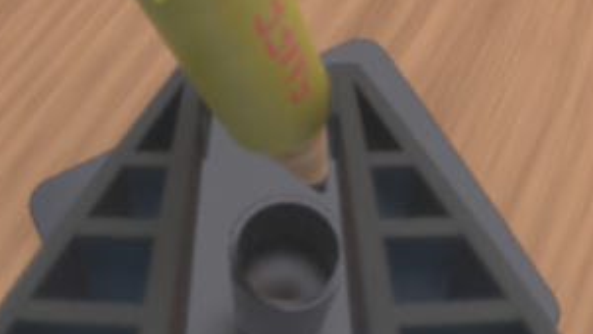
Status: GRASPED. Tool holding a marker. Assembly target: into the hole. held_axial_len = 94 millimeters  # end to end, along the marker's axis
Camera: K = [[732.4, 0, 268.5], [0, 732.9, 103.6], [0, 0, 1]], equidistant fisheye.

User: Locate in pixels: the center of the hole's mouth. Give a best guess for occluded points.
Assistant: (288, 250)
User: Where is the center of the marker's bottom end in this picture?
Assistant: (322, 189)
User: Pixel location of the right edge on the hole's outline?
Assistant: (339, 259)
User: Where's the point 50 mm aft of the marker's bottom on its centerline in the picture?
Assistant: (253, 60)
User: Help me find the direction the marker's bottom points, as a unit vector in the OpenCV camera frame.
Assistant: [0.27, 0.48, 0.84]
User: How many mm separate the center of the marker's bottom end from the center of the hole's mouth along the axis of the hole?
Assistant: 12.2 mm
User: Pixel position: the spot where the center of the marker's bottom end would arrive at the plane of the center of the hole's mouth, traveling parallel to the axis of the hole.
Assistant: (317, 210)
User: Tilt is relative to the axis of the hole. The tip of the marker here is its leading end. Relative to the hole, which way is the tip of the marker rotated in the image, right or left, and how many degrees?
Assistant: Right, 16 degrees
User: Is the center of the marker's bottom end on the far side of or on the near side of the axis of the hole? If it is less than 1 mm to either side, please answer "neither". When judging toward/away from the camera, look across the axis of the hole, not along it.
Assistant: far side
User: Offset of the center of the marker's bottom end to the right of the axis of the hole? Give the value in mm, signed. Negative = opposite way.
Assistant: +4.8
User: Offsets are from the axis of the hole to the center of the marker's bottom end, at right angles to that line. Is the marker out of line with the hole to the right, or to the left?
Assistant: right
